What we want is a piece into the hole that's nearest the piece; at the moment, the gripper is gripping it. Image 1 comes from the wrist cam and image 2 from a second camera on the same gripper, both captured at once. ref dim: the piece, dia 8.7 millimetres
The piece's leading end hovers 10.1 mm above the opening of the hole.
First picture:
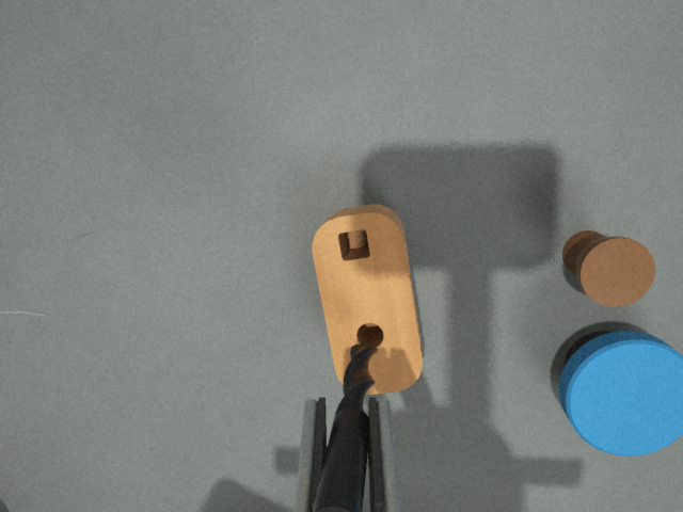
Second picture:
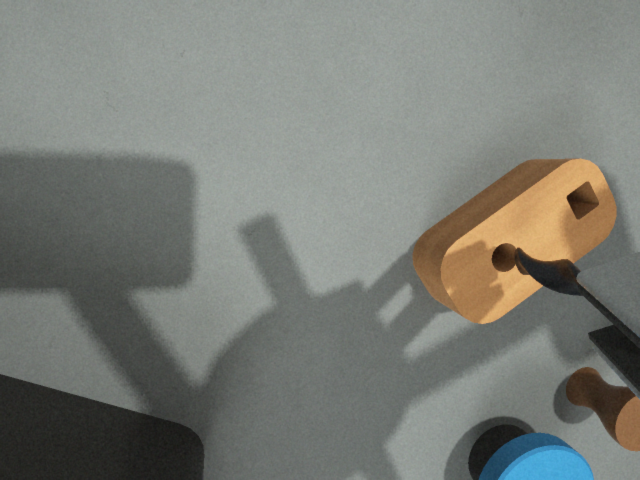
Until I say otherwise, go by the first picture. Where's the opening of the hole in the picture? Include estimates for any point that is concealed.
(370, 335)
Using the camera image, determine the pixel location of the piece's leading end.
(364, 349)
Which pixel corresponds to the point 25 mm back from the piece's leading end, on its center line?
(358, 386)
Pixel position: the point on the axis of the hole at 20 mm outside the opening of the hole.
(365, 360)
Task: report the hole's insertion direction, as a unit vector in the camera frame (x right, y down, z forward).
[0.10, -0.23, 0.97]
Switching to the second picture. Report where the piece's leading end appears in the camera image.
(521, 261)
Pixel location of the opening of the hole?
(505, 257)
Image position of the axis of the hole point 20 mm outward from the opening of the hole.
(547, 271)
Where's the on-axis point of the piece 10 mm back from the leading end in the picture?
(543, 269)
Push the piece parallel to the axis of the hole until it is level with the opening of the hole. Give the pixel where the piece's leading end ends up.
(501, 255)
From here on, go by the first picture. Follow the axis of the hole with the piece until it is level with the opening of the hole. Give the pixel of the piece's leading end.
(366, 337)
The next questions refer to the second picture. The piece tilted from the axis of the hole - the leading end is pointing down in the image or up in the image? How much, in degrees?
1° up
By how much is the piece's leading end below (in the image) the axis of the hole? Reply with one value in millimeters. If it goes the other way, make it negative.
0
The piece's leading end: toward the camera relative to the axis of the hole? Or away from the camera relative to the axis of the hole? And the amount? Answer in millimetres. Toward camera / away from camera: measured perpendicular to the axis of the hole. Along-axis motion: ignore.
1 mm toward
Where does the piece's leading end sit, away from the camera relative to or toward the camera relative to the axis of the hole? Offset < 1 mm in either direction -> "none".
toward
